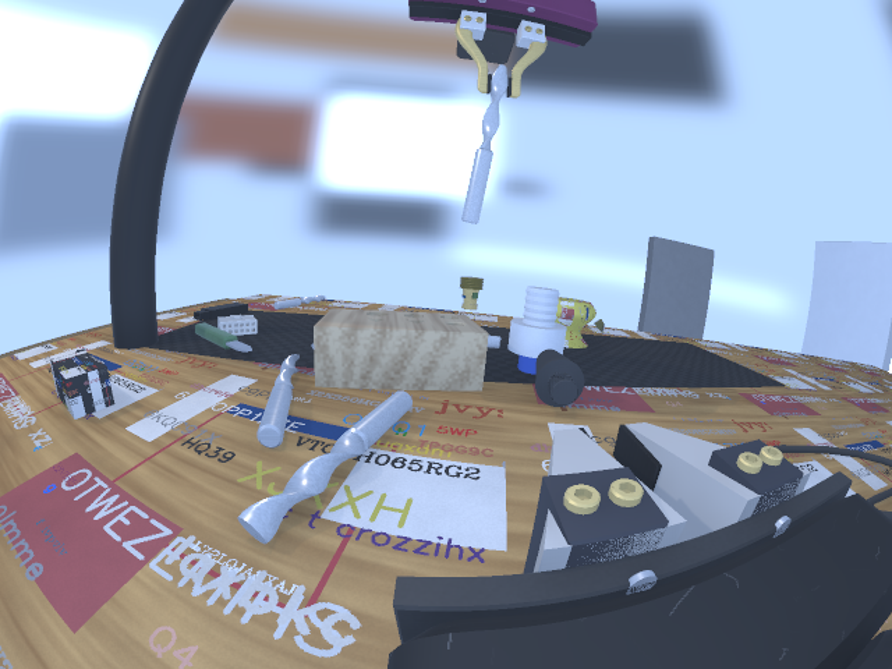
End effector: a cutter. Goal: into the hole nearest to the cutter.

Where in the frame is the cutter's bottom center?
[469, 222]
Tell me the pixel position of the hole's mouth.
[455, 323]
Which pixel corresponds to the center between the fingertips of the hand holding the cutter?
[498, 94]
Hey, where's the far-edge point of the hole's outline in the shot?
[455, 321]
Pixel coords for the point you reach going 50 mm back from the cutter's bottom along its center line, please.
[484, 150]
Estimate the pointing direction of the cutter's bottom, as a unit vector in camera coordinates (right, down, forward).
[-0.19, 0.91, 0.37]
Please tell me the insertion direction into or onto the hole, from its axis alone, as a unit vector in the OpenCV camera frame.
[-0.08, 0.97, 0.22]
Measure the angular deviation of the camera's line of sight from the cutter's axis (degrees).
87.2°
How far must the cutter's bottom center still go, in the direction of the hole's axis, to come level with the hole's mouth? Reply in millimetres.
68.7 mm
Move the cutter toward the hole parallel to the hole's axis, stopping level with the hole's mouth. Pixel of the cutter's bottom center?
[461, 323]
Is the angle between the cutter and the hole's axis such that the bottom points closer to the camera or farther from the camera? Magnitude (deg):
Farther, 9.1°
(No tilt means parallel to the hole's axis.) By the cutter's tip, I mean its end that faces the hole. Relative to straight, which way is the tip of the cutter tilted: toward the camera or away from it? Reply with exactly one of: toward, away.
away
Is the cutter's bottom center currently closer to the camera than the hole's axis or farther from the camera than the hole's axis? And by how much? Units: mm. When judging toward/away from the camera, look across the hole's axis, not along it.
Unclear from this view: somewhere between 18.0 mm closer and 4.0 mm farther. A closer look or another angle would help.
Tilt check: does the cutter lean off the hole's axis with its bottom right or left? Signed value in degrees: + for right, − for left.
-7.3
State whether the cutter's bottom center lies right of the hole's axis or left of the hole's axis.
Right
